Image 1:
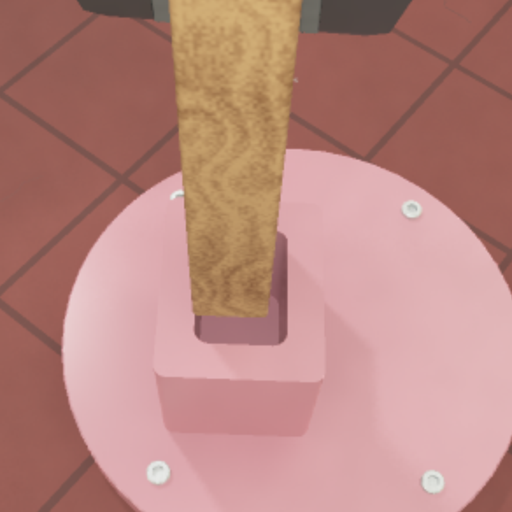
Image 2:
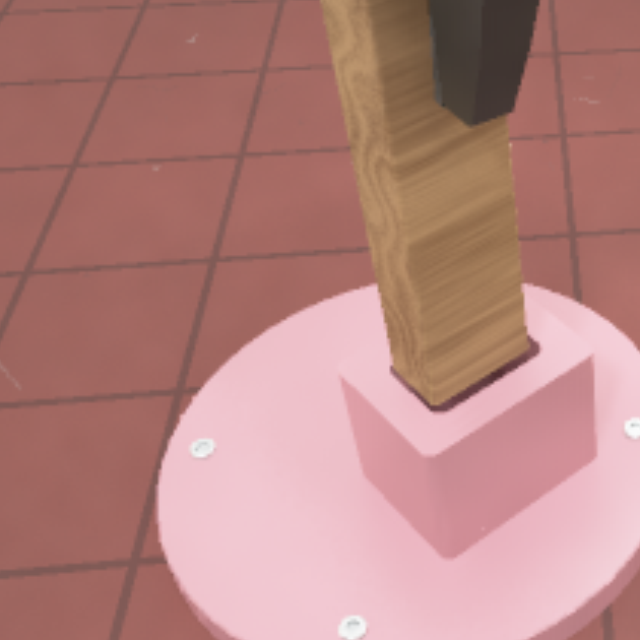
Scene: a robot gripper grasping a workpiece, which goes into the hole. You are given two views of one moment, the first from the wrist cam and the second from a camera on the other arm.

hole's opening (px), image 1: [242, 284]
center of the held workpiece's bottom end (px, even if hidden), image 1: [232, 267]
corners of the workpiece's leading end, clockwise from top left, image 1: [203, 222], [264, 224], [262, 315], [197, 313]
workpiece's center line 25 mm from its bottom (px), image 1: [233, 182]
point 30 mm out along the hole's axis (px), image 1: [247, 183]
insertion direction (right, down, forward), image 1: [-0.04, 0.44, 0.90]
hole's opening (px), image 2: [466, 358]
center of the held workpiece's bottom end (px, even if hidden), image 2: [462, 360]
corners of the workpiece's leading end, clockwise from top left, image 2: [398, 370], [485, 319], [524, 351], [436, 405]
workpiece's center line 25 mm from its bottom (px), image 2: [446, 255]
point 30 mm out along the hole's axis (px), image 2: [447, 231]
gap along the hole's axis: 2 mm
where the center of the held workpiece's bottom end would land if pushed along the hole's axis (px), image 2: [463, 369]
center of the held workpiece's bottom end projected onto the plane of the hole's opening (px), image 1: [231, 274]
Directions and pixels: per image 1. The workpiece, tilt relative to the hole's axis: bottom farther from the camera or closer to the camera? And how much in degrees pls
0.0 degrees
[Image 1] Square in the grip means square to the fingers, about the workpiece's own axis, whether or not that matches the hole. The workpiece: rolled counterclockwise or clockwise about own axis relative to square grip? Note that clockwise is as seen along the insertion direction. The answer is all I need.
counterclockwise
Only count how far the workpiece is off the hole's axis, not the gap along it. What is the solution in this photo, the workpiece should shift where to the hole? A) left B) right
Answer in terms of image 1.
B
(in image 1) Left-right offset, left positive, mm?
2 mm
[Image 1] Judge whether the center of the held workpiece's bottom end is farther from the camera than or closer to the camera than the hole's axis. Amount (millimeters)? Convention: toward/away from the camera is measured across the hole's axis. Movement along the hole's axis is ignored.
2 mm farther
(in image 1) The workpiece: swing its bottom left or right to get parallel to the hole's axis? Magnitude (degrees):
0.3 degrees left
